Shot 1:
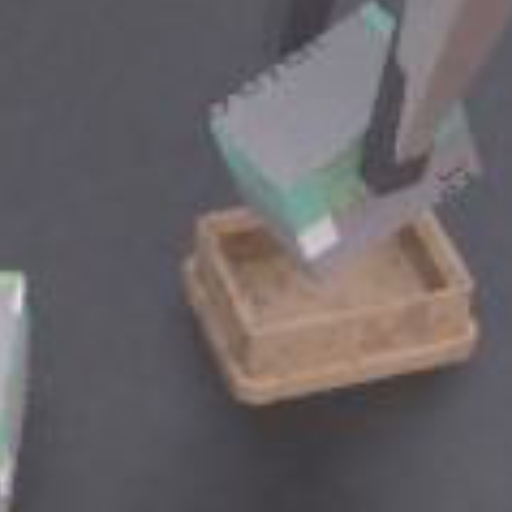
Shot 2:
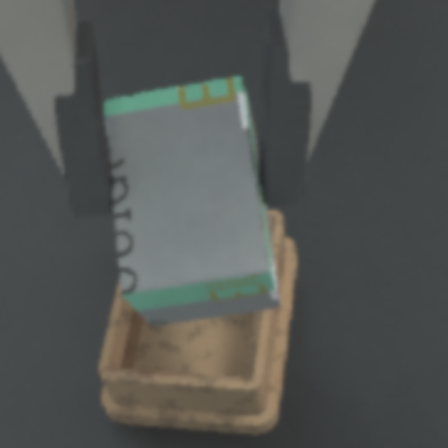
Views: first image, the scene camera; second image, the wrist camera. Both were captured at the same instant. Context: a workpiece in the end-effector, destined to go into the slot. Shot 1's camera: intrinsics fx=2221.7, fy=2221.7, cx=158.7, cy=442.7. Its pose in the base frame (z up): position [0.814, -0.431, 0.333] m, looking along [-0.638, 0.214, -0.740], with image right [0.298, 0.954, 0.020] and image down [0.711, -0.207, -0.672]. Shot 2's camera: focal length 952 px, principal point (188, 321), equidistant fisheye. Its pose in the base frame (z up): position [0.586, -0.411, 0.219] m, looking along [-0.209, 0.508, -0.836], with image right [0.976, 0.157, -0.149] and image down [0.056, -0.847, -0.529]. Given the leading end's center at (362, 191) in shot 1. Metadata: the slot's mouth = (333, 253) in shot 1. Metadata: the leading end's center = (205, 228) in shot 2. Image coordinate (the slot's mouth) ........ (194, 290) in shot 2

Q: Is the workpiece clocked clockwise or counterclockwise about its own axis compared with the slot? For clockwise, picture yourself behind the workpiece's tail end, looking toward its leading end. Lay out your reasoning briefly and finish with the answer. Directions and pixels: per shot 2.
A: Across its leading end, its midline runs from (146, 238) to (266, 219)
Matched to the slot, that would run from (146, 225) to (266, 232)
So it's rolled about 12° counterclockwise
Final answer: counterclockwise
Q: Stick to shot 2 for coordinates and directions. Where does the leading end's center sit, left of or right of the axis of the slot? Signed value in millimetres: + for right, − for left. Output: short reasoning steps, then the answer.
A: Leading end at (205, 228), slot at (194, 290)
Gap along the axis ≈ 17.7 mm
Pushed straight in, it lands at (217, 283)
Its miss has a component of 24.9 px right
Scale that way ≈ 5.03 px/mm
Offset = 24.9 / 5.03 = 5.0 mm
Final answer: 5.0
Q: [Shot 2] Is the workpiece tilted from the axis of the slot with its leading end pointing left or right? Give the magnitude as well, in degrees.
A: right, 5°
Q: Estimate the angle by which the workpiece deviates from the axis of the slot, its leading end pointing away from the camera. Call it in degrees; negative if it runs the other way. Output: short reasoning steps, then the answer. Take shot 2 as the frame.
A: Leading end at (205, 228)
20 mm back along its center line: (188, 192)
If it were straight, that would be at (189, 156)
The difference has a component of 29.9 px toward the camera
At about 4.48 px/mm, that's 29.9 / 4.48 = 6.7 mm
Its tail end leans asin(6.7 / 20) = 20° that way, so its leading end points away from the camera
Final answer: 20
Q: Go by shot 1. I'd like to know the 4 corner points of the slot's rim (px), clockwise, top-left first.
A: (218, 226), (399, 191), (450, 280), (263, 318)
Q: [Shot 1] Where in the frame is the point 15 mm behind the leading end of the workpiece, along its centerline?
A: (342, 134)
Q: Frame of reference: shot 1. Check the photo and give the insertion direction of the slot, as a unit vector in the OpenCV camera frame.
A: [-0.02, 0.67, 0.74]
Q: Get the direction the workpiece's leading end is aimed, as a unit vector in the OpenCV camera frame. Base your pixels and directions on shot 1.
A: [0.30, 0.54, 0.79]
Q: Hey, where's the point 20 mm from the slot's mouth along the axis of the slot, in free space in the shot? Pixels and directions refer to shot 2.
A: (178, 229)
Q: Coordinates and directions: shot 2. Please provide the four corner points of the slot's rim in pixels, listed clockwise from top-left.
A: (150, 219), (265, 223), (243, 371), (117, 363)
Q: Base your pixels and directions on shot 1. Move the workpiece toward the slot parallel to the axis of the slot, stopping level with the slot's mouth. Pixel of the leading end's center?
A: (353, 267)
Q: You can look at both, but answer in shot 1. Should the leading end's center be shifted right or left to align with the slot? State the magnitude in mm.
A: left, 3.9 mm
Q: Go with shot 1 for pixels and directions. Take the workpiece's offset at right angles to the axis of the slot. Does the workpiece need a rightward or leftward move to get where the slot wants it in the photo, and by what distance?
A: Leftward, 3.9 mm
